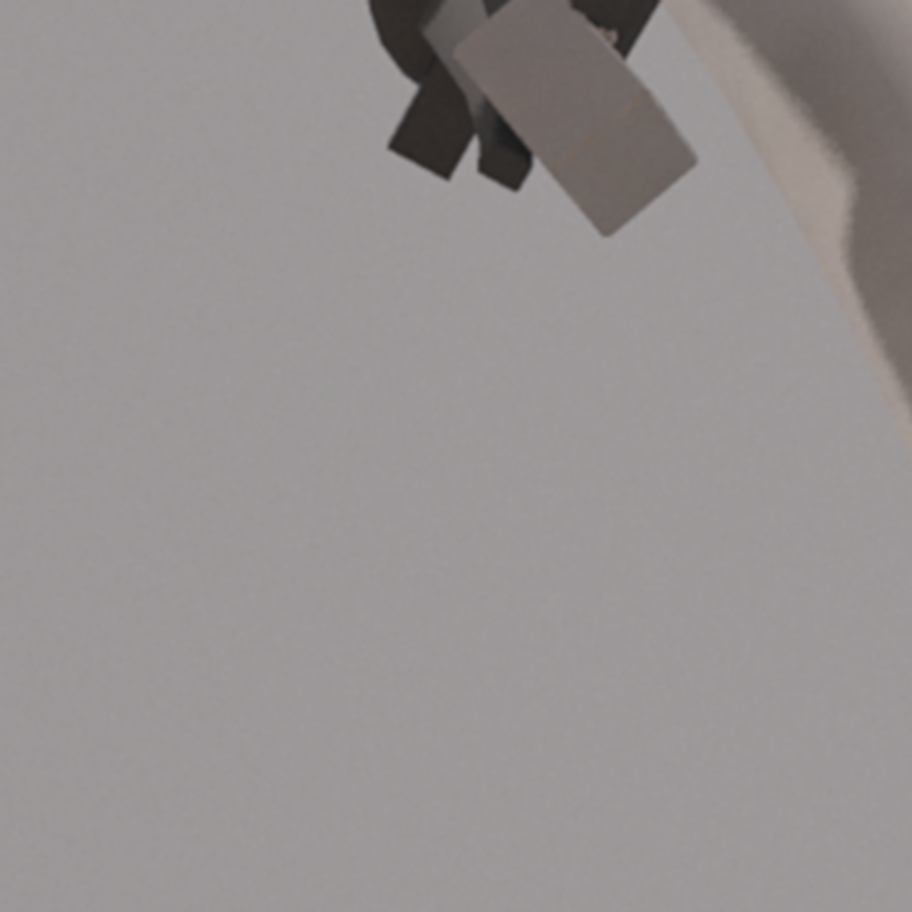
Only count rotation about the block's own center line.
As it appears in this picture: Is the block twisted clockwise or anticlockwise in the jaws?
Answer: Clockwise
